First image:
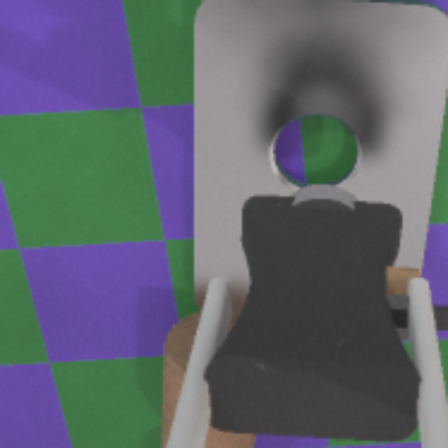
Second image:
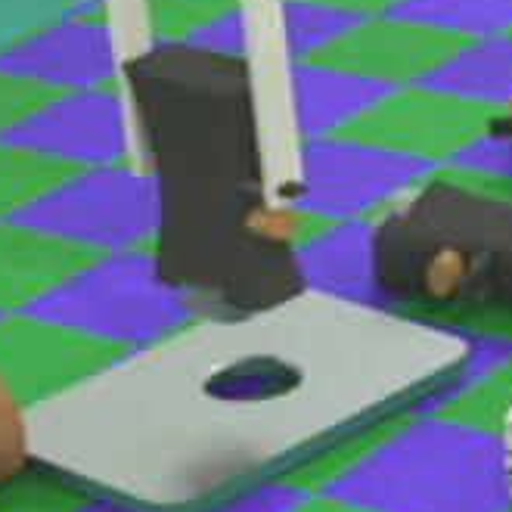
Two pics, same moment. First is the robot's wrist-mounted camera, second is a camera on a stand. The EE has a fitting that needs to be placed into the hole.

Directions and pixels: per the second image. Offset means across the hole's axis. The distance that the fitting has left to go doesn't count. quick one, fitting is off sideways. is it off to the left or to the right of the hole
to the left

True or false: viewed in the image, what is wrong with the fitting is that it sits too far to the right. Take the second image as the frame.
False

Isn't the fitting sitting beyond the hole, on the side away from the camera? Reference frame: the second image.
No

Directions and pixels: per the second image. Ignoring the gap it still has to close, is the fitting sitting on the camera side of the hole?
Yes
